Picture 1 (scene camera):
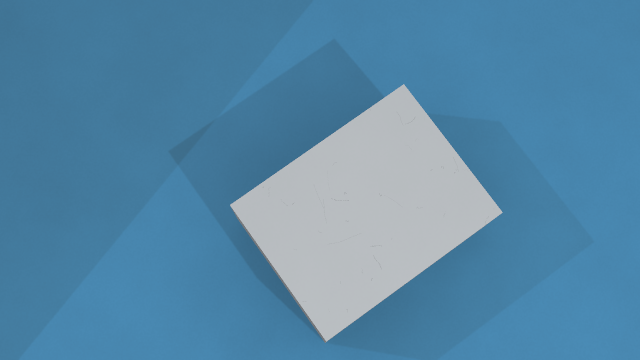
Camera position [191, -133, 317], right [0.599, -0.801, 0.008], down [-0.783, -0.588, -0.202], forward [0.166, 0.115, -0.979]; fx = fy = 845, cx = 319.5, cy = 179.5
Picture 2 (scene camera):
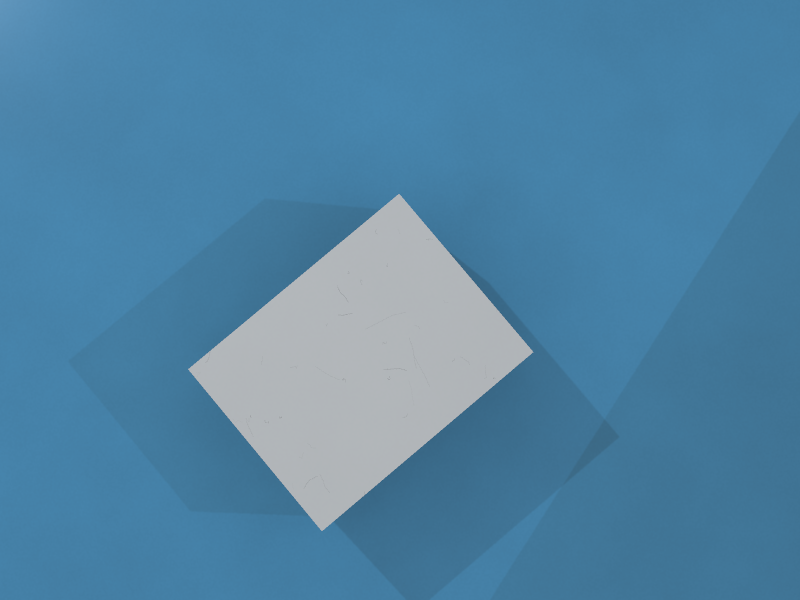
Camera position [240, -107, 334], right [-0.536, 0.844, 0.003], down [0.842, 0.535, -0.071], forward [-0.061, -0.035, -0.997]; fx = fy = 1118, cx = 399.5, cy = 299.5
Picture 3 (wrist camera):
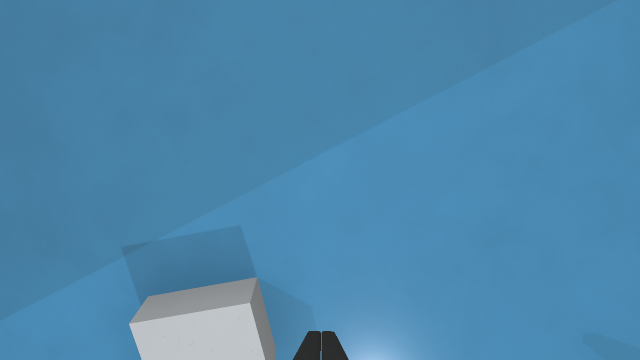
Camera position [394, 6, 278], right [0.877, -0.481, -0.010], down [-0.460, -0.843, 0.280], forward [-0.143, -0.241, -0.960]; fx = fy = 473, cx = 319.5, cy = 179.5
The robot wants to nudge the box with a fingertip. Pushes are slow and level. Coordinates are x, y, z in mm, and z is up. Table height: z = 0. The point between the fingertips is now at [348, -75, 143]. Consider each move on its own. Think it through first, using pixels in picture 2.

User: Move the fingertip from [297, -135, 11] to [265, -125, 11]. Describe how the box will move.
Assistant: Center of mass: [362, 361]
Path: [207, 494] to [297, 418]
The line of the push goes through the center of mass.
That leaves almost no lever to turn it.
Answer: It slides along with almost no turn.

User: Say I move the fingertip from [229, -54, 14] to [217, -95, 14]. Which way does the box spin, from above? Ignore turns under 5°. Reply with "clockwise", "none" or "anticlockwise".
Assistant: Center of mass: [362, 361]
Path: [573, 449] to [476, 333]
Looking along the push, its line passes 30 mm right of the center of mass.
Pushing on the right turns it counterclockwise.
Answer: anticlockwise

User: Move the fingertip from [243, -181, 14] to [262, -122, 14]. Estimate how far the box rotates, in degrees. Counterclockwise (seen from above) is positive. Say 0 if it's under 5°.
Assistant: Center of mass: [362, 361]
Path: [173, 251] to [311, 418]
Looking along the push, its line passes 22 mm right of the center of mass.
Pushing on the right turns it counterclockwise.
Answer: 33

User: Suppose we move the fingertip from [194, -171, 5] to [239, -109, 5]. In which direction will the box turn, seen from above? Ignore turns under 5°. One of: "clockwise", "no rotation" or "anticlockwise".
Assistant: Center of mass: [362, 361]
Path: [299, 134] to [392, 371]
Looking along the push, its line passes 7 mm left of the center of mass.
Pushing on the left turns it clockwise.
Answer: clockwise

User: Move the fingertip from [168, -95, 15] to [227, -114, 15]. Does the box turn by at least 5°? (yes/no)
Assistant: Center of mass: [362, 361]
Path: [564, 191] to [401, 328]
The line of the push goes through the center of mass.
That leaves almost no lever to turn it.
Answer: no
